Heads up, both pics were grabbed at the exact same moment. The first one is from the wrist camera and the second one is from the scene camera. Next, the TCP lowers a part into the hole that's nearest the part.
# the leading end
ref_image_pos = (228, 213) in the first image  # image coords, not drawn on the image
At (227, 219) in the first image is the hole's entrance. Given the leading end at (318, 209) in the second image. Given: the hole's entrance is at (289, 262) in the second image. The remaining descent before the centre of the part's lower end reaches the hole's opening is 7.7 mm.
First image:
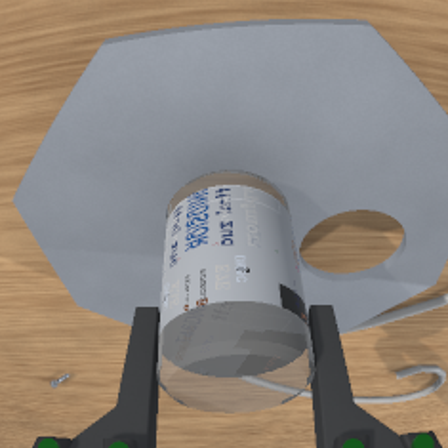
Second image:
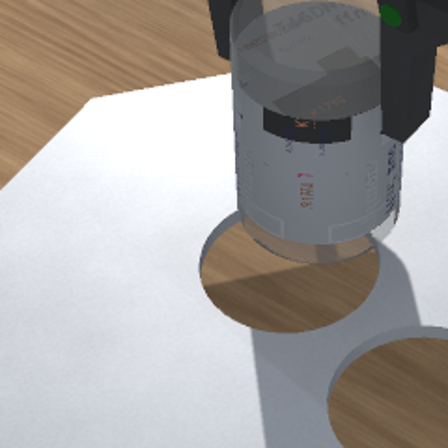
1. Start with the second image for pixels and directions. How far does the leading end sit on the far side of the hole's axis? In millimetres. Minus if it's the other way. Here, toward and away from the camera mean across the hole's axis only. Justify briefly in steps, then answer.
The second image: leading end at (318, 209), hole at (289, 262)
The first image: leading end at (228, 213), hole at (227, 219)
Let g be the gap along the axis, d the offset away from the second image's camera, and s the offset to the right in the second image
s ≈ 6.9 mm
In the second image it looks 11.0 mm out along the axis: 0.65 g + 0.76 d - 0.01 s = 11.0
In the first image it looks -1.9 mm out along the axis: 0.71 g - 0.55 d - 0.44 s = -1.9
Solving: g = 7.7 mm, d = 7.9 mm
Answer: 7.9
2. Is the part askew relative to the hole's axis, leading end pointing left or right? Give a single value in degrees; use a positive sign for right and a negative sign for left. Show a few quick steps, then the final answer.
Leading end at (318, 209)
50 mm back along its center line: (319, 35)
If it were straight, that would be at (311, 36)
The difference has a component of 8.4 px right
At about 5.12 px/mm, that's 8.4 / 5.12 = 1.6 mm
Its tail end leans asin(1.6 / 50) = 2° that way, so its leading end points left
Answer: -2
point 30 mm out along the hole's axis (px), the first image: (228, 296)
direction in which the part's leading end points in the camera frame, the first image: [-0.05, -0.85, 0.53]
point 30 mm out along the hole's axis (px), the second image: (283, 166)
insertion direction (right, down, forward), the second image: [0.00, 0.68, 0.74]
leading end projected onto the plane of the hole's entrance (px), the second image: (319, 232)
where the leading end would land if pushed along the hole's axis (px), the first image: (228, 195)
